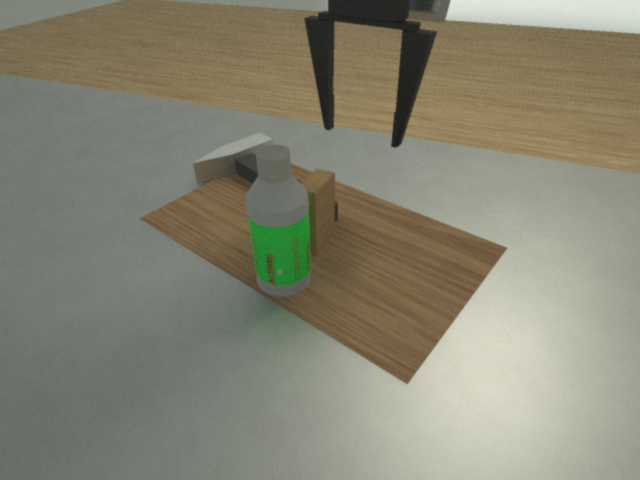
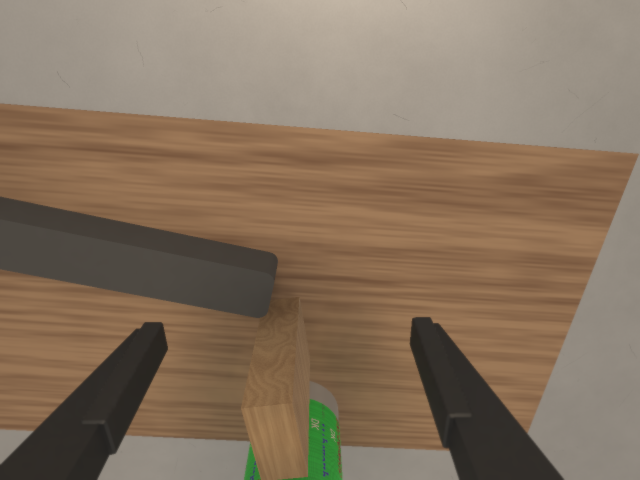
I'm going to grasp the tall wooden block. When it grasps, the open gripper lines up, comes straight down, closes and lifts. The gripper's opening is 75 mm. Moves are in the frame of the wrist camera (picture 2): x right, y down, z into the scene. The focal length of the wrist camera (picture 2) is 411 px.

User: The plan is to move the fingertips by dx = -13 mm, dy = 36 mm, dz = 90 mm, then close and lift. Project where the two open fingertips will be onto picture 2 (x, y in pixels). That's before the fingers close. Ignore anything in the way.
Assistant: [206, 364] and [348, 361]

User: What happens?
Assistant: It's held firmly, and lifts cleanly.

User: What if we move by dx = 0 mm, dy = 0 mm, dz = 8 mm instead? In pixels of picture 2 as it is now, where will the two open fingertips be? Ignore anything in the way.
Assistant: [175, 329] and [405, 325]

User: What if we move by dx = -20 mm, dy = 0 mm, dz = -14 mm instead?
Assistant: [72, 347] and [348, 342]

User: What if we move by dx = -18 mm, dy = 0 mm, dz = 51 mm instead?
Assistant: [168, 308] and [343, 305]

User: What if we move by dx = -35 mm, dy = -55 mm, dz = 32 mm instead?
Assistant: [105, 172] and [300, 168]

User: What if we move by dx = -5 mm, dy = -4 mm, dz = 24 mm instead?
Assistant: [178, 309] and [383, 306]

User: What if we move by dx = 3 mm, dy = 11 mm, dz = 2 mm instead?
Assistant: [178, 369] and [419, 364]

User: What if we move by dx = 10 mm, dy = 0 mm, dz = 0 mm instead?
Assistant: [197, 335] and [441, 331]
